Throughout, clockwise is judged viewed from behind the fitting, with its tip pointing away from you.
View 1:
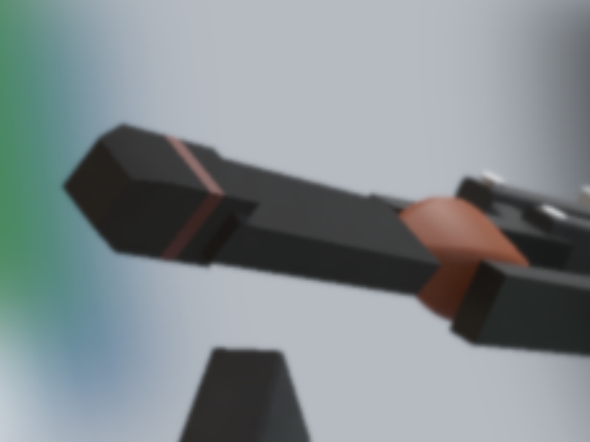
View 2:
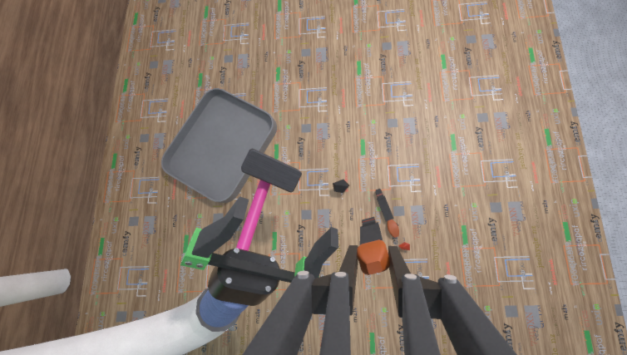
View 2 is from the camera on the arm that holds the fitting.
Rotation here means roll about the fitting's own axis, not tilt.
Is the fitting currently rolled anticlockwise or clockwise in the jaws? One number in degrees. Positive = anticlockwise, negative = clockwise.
15
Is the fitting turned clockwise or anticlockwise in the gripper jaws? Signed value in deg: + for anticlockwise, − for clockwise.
15
